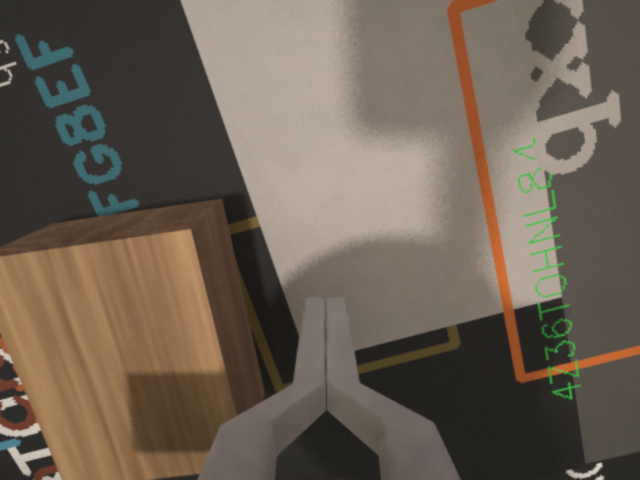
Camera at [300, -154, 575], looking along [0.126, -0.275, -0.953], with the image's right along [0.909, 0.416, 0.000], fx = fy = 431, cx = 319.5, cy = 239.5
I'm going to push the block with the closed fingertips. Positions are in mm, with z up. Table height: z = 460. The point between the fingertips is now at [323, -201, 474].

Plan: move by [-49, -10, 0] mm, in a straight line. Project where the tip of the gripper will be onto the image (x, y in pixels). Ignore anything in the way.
[132, 274]

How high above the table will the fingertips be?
14 mm

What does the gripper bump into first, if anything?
The block
